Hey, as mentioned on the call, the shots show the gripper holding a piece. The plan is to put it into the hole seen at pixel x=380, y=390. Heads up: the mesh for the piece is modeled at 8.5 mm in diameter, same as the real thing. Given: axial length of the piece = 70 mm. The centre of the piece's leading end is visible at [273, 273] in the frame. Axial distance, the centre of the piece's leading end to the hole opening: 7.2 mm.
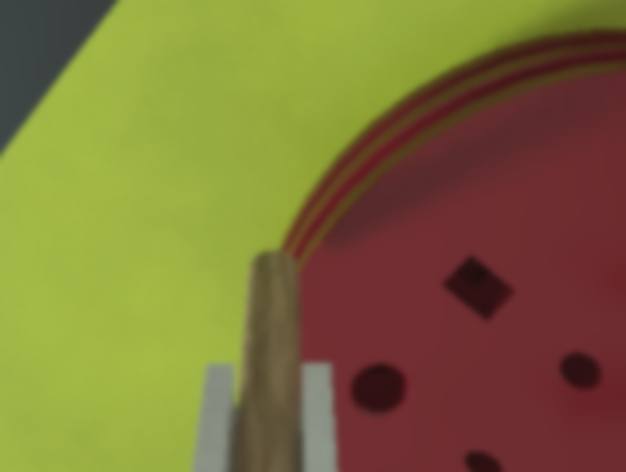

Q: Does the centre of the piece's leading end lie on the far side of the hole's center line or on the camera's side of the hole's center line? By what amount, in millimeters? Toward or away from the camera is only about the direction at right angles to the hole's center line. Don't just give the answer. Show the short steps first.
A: Tip at [273, 273], hole at [380, 390]
Gap along the axis ≈ 7.2 mm
Pushed straight in, it lands at [274, 256]
Its miss has a component of 138.6 px towards the camera
Scale that way ≈ 5.15 px/mm
Offset = 138.6 / 5.15 = 26.9 mm
Final answer: 26.9 mm to the camera's side
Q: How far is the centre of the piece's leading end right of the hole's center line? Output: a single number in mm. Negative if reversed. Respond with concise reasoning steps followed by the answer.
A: Tip at [273, 273], hole at [380, 390]
Gap along the axis ≈ 7.2 mm
Pushed straight in, it lands at [274, 256]
Its miss has a component of 99.9 px left
Scale that way ≈ 5.72 px/mm
Offset = 99.9 / 5.72 = 17.5 mm
Final answer: -17.5
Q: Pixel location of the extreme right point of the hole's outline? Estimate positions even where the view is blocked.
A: [408, 388]
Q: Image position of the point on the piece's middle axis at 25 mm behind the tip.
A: [271, 340]
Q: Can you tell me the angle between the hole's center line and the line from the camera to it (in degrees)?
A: 29
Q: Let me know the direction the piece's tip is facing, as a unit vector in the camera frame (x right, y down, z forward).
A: [0.00, -0.37, 0.93]
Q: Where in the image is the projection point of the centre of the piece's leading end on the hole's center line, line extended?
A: [383, 410]
